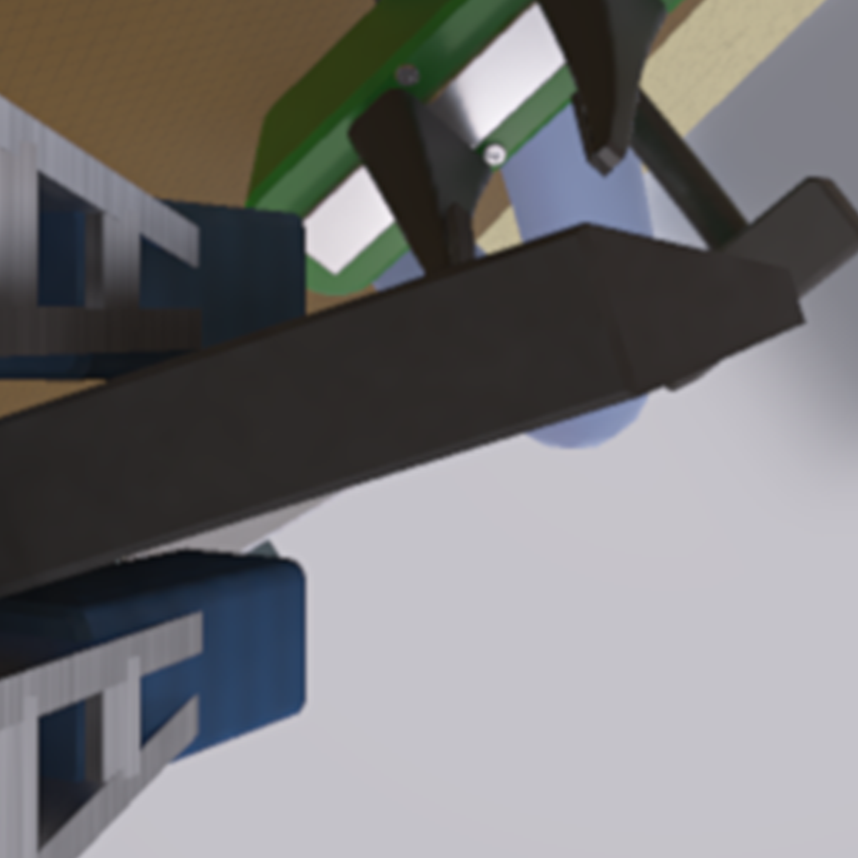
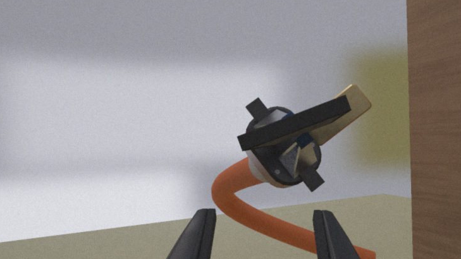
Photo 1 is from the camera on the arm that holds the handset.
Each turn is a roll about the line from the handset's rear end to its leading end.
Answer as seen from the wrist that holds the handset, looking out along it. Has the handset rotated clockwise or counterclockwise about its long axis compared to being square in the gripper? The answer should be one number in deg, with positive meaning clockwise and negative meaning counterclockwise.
-17.5
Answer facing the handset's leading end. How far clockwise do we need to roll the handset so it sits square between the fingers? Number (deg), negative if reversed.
-17.5
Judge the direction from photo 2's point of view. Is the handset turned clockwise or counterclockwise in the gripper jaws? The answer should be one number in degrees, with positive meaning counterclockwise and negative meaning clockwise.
-17.5
